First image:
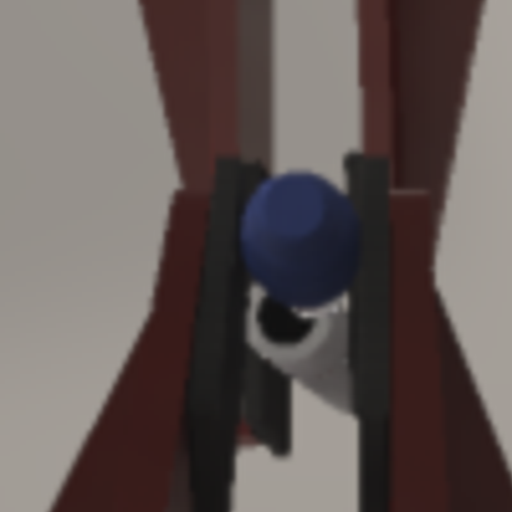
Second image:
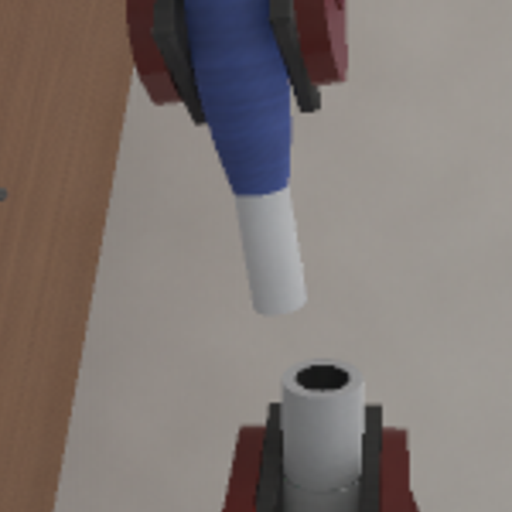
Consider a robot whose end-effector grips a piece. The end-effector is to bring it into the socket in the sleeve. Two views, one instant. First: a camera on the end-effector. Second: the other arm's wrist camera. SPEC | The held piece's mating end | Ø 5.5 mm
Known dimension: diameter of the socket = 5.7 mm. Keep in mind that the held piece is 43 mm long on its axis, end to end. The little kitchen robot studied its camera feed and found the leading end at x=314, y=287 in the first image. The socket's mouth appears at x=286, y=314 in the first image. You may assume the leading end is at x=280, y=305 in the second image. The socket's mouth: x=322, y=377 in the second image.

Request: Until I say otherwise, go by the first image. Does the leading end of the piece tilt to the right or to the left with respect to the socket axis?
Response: Left
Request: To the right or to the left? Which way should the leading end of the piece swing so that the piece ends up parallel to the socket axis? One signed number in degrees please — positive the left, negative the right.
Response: -8.9
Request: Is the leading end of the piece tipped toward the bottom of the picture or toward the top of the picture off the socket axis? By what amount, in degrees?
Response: Up, 4.1°
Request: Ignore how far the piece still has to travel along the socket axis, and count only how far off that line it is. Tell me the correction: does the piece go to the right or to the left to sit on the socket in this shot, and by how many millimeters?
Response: To the left, 4 millimeters
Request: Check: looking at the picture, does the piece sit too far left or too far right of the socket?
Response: Too far right
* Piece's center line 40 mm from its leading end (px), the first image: x=295, y=214
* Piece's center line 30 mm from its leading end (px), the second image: x=231, y=11
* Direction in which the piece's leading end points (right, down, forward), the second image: [0.14, 0.96, 0.25]
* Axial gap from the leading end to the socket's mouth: 8 mm
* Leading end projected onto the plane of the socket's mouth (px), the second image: x=280, y=379
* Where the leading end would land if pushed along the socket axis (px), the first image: x=332, y=304
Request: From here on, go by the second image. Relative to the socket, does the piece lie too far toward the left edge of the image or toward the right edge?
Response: It lies too far toward the left edge.
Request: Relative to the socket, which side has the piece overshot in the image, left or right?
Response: Left
